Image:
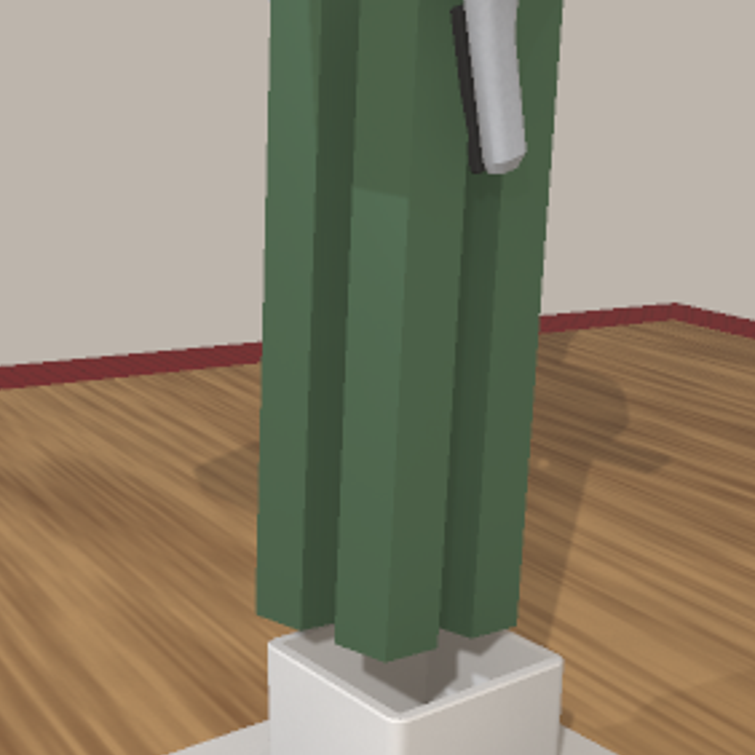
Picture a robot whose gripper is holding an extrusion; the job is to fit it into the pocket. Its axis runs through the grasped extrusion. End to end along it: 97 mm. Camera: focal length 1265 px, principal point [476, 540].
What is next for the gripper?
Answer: Swing the extrusion's top 7° towards the camera, pivoting on its lower end. Turn it 6° clockwise, as seen from its top. Shift the extrusion 5 mm right and 5 mm towards the camera. Then push it straight in.

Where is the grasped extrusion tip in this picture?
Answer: [386, 620]

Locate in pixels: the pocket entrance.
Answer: [415, 650]

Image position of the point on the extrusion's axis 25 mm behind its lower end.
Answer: [394, 468]

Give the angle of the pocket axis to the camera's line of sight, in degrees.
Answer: 65

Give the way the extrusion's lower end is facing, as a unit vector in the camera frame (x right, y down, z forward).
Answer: [-0.06, 0.97, 0.23]

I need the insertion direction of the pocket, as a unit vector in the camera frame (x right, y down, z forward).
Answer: [-0.04, 0.94, 0.34]

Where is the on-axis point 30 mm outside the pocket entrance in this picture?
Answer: [418, 469]

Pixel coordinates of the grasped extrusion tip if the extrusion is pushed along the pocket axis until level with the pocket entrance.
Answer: [386, 635]

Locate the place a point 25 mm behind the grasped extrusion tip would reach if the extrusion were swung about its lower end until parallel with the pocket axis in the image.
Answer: [388, 473]
